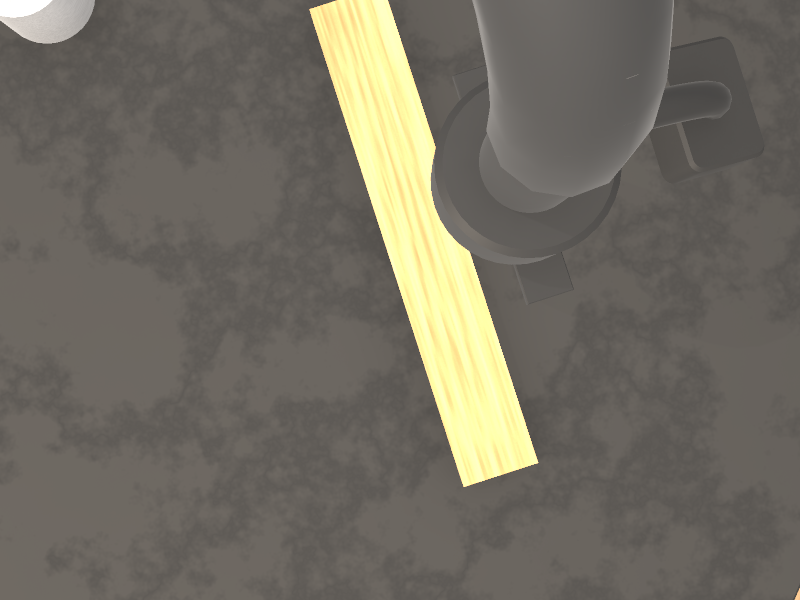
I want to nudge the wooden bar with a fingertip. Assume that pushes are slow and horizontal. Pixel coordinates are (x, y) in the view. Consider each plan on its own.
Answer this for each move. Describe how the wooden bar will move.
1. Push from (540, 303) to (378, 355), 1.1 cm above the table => It slides, and turns clockwise by about 25° (seen from above).
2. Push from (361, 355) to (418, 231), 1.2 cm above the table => It slides along with almost no turn.
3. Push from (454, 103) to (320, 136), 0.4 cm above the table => It slides, and turns counterclockwise by about 25° (seen from above).
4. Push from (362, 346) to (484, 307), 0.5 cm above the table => It slides, and turns counterclockwise by about 20° (seen from above).
